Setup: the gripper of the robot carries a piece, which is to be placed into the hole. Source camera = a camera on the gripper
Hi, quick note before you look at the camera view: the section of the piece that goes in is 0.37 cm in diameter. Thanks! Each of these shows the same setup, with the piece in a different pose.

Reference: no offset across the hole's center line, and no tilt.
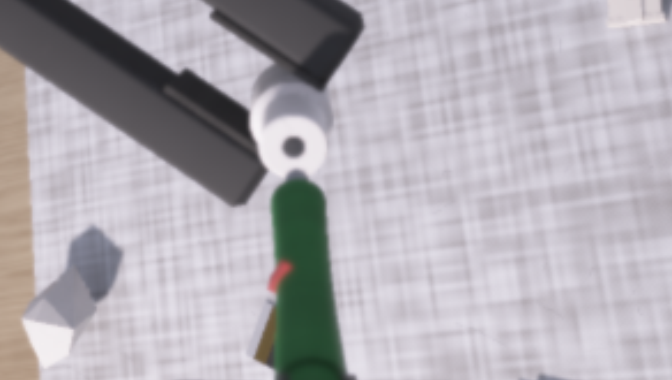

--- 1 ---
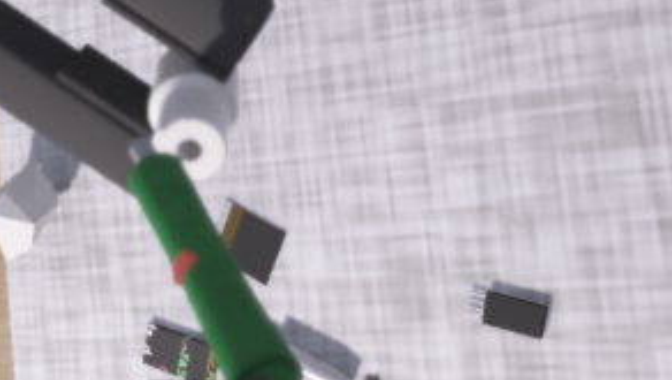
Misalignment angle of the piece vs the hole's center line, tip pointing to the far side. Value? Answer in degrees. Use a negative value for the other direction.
4.6
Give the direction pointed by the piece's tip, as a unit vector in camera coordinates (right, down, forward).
[-0.34, -0.42, 0.84]

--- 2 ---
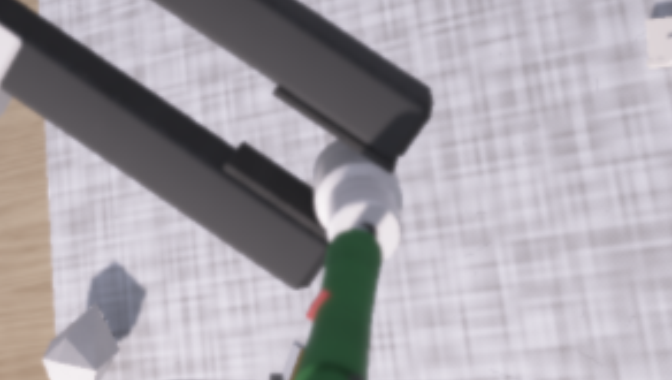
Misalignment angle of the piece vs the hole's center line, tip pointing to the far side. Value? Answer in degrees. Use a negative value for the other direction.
10.3
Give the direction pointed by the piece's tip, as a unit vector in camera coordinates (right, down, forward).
[0.17, -0.18, 0.97]

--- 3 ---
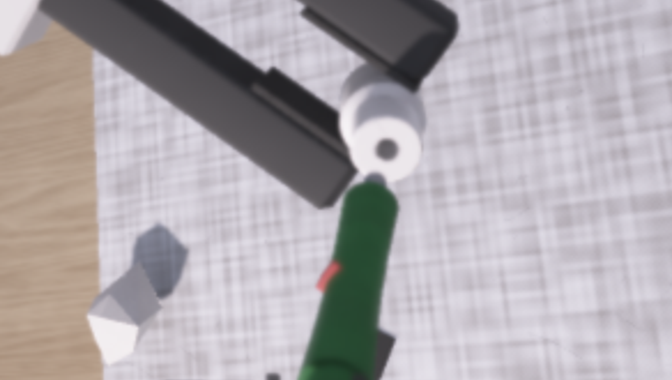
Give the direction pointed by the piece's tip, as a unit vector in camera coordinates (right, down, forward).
[0.21, -0.33, 0.92]

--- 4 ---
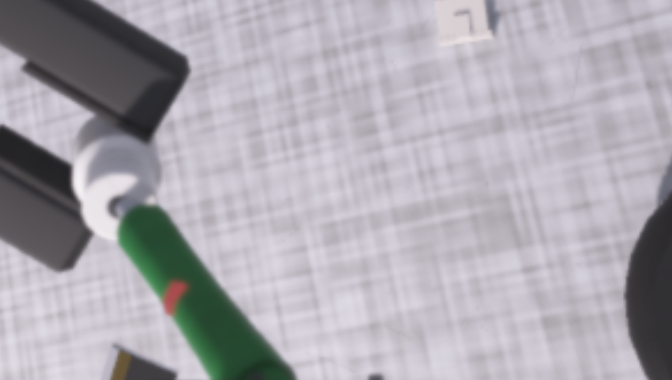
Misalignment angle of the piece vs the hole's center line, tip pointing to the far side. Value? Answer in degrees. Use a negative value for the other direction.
1.2
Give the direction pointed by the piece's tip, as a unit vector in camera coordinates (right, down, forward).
[-0.37, -0.26, 0.89]

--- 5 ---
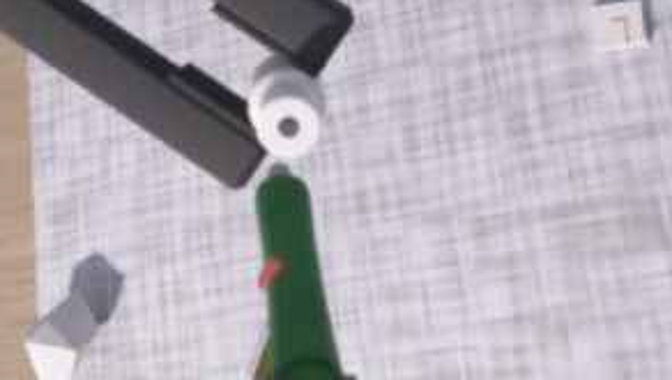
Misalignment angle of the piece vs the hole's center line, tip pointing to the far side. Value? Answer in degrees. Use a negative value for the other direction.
-4.2
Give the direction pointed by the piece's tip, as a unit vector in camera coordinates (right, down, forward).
[-0.02, -0.35, 0.94]

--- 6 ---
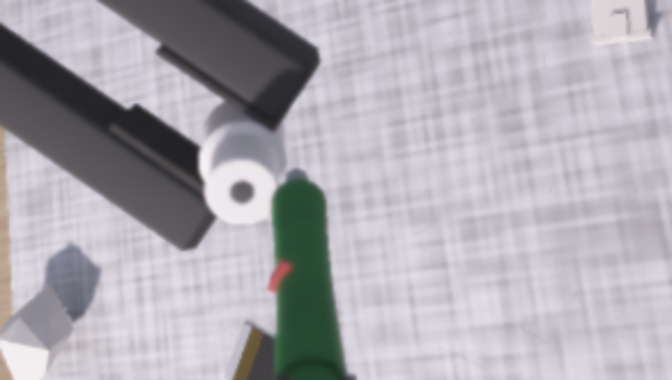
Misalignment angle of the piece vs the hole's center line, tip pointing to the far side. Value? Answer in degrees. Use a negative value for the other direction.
0.0
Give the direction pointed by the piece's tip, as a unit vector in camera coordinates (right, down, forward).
[0.02, -0.33, 0.94]

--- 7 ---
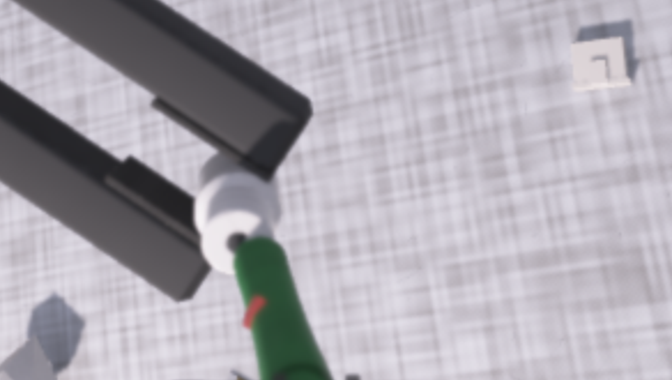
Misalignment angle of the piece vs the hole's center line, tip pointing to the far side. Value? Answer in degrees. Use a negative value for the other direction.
8.4
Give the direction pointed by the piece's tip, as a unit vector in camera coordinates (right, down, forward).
[-0.08, -0.15, 0.99]
